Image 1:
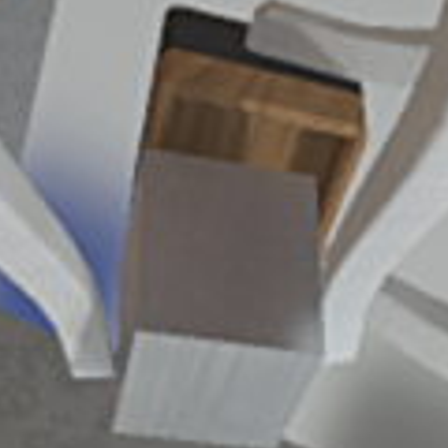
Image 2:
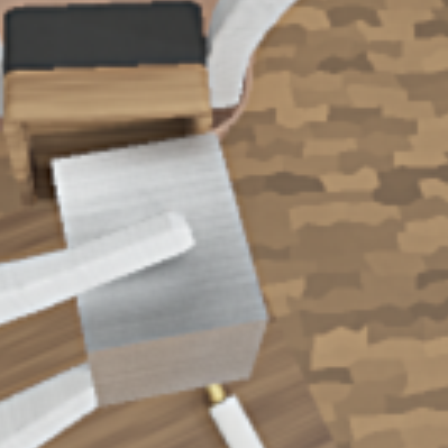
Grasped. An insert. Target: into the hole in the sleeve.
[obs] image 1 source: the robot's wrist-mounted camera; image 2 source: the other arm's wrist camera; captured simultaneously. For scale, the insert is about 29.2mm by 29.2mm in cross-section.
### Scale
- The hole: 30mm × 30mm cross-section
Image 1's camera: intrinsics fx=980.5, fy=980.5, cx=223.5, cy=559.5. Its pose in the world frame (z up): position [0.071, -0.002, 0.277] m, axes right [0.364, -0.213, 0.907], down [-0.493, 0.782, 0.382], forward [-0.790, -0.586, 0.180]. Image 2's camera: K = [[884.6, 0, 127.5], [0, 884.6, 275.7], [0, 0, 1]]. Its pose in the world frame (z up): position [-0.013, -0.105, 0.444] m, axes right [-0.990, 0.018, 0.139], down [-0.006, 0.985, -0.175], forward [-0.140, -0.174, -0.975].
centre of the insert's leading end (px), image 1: (212,224)
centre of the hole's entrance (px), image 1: (240,195)
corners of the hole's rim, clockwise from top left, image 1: (173,99), (349,140), (296,276), (142,244)
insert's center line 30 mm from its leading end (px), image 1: (212,365)
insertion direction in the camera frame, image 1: [0.02, -0.84, 0.54]
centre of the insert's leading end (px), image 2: (135,189)
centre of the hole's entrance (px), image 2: (109,165)
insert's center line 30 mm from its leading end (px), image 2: (168,334)
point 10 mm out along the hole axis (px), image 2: (111,213)
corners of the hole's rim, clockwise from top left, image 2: (20,126), (195,119), (185,198), (37,204)
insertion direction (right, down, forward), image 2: [-0.05, -0.93, 0.37]
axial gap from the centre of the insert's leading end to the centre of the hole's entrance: 3 mm
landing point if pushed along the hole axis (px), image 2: (134,174)
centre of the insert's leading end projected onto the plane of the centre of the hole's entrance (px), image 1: (212,212)
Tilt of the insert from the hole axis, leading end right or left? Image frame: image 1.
left
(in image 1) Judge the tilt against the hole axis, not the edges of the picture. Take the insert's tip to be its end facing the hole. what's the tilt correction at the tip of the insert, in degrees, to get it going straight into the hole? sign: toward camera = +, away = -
-9°
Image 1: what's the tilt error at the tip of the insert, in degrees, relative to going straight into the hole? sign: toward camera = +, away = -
+9°
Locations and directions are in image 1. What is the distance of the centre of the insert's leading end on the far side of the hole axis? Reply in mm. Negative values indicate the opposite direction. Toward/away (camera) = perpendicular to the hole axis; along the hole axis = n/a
4
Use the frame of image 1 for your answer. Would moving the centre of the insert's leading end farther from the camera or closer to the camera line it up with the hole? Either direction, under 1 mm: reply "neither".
closer
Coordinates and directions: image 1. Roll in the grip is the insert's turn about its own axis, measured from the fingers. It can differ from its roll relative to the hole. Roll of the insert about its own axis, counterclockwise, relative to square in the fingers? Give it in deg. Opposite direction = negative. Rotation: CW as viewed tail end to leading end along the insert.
-14
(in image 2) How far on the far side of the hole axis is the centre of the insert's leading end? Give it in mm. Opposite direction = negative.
4
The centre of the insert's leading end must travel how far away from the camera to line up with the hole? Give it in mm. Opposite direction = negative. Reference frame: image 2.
-4
